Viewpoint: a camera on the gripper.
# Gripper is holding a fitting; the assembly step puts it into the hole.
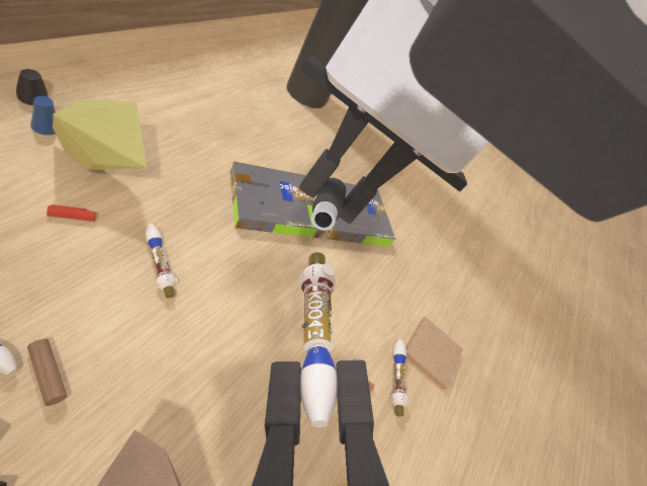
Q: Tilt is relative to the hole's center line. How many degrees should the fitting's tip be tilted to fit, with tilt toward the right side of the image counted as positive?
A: 13°
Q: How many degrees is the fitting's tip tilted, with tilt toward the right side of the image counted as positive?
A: -13°
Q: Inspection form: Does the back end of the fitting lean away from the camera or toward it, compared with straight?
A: The back end leans 9° away from the camera.
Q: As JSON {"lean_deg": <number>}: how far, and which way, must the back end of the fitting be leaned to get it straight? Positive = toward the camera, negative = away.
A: {"lean_deg": 9}
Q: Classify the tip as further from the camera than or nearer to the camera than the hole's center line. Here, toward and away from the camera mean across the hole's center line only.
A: Further
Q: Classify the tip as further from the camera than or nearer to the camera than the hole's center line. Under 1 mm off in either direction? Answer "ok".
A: Further
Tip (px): [317, 257]
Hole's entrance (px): [323, 219]
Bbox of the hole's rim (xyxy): [315, 212, 331, 227]
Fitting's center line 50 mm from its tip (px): [318, 354]
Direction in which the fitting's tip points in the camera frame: [-0.02, -0.68, 0.73]
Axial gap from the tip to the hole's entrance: 0.029 m
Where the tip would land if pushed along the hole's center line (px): [326, 227]
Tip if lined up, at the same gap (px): [313, 249]
